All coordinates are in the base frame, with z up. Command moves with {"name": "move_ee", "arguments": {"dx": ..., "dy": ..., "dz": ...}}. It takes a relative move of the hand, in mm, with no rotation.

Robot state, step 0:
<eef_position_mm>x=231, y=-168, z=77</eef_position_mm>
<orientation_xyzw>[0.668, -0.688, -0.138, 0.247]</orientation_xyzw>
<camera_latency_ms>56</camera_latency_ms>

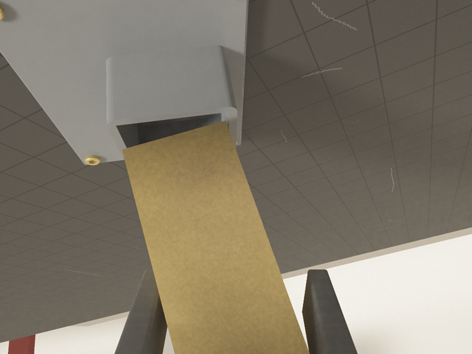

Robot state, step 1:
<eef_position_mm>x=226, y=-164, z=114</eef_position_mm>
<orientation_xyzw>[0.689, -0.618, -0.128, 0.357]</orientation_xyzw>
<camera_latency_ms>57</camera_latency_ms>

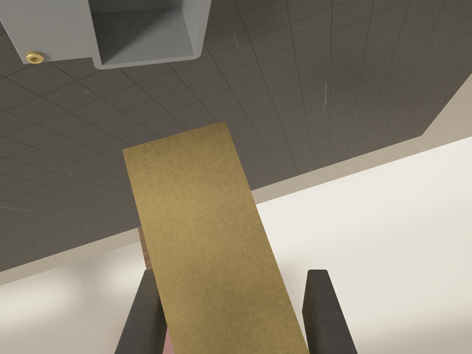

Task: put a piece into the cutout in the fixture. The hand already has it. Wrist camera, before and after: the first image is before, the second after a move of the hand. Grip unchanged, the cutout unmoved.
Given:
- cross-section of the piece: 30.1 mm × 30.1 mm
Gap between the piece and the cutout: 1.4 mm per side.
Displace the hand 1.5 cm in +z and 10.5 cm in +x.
{"name": "move_ee", "arguments": {"dx": 105, "dy": 0, "dz": 15}}
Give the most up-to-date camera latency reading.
57 ms
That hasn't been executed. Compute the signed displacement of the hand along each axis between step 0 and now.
x=-5, y=4, z=37
